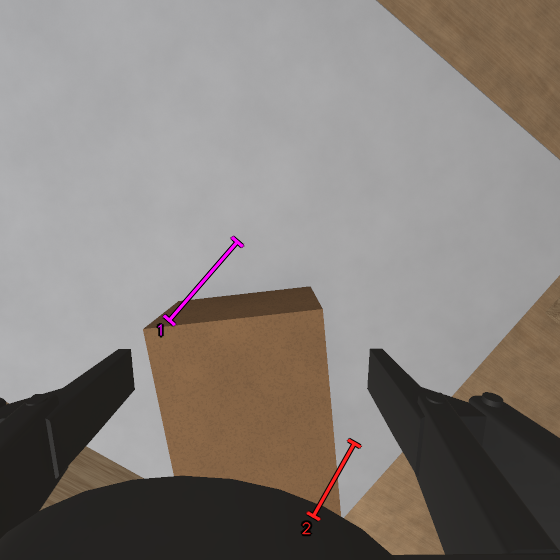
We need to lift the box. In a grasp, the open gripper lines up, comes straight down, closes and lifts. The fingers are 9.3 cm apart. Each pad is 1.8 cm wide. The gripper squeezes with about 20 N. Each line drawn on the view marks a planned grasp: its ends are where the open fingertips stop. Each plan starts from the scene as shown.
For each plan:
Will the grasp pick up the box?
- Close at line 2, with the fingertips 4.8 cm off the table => No
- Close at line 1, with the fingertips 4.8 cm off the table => No
